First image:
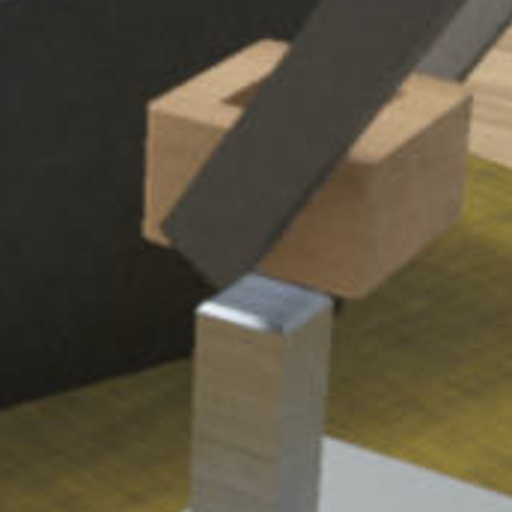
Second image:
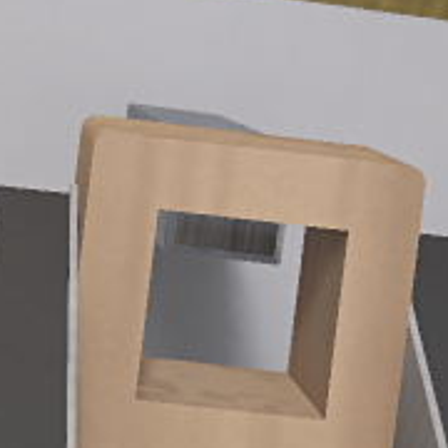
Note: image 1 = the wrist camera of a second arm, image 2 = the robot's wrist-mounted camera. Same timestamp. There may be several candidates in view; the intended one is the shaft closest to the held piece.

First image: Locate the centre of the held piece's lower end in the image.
(304, 226)
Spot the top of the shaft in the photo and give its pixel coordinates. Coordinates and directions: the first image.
(265, 298)
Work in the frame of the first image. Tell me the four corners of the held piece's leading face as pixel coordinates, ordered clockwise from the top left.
(139, 238), (257, 161), (464, 215), (359, 303)
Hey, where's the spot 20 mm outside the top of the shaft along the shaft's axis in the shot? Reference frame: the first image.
(274, 144)
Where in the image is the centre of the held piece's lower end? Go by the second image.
(212, 278)
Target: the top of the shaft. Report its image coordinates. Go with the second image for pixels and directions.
(231, 200)
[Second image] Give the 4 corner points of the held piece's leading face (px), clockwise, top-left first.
(82, 113), (378, 147), (341, 441), (46, 409)
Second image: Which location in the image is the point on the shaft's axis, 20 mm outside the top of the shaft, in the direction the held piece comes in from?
(271, 228)
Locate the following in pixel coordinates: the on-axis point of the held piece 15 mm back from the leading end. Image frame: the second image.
(239, 312)
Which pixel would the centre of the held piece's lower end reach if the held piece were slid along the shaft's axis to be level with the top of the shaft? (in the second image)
(193, 257)
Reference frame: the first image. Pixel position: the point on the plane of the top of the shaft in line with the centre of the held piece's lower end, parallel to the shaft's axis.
(298, 321)
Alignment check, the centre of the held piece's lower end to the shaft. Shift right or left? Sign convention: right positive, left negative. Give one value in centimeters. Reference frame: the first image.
-0.4
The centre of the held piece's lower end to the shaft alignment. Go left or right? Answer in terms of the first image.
Left
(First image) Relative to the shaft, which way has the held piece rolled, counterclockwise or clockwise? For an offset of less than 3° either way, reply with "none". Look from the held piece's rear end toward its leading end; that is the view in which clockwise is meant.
none
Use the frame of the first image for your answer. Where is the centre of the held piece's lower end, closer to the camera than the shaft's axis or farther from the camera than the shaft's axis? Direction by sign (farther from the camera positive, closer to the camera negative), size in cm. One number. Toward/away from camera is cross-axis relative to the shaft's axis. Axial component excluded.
-0.6
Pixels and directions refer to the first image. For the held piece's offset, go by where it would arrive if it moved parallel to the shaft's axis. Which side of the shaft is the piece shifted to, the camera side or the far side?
The camera side, 6 mm.
